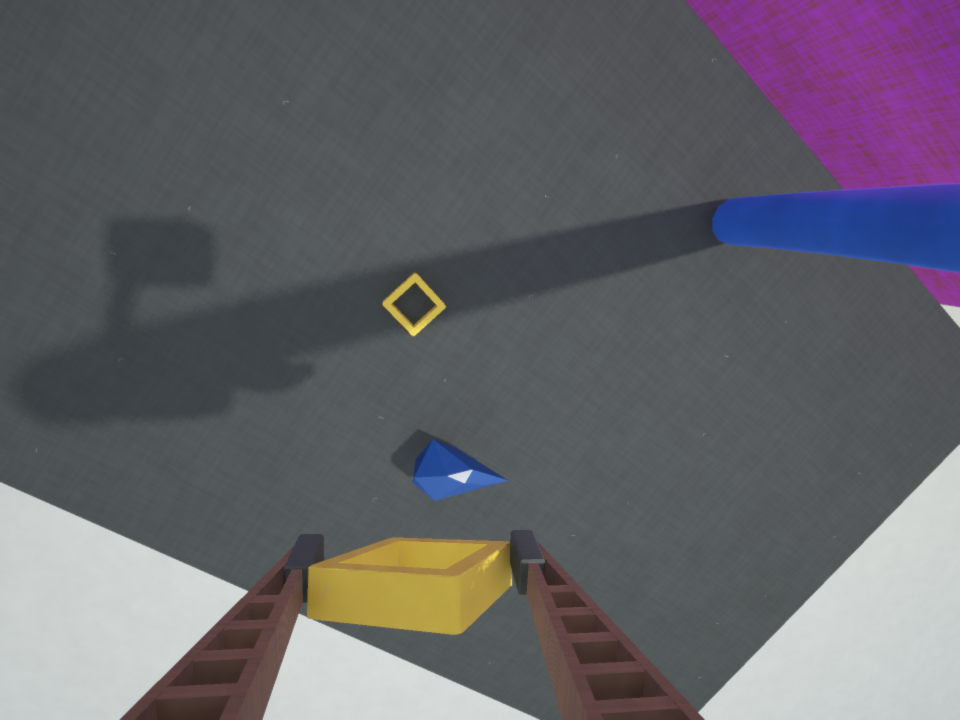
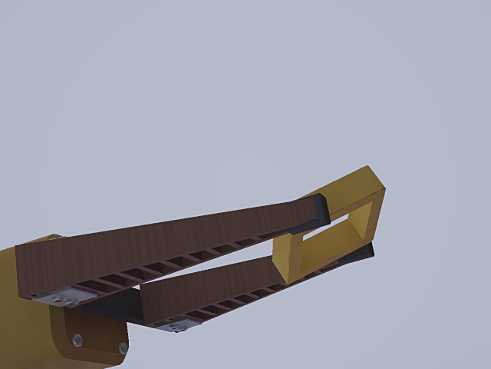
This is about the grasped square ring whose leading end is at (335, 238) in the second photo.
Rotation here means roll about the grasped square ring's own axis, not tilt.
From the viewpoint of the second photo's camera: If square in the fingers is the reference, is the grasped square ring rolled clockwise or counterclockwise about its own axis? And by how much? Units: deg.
clockwise, 27 deg
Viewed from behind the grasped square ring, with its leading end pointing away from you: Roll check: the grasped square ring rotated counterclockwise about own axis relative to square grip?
yes
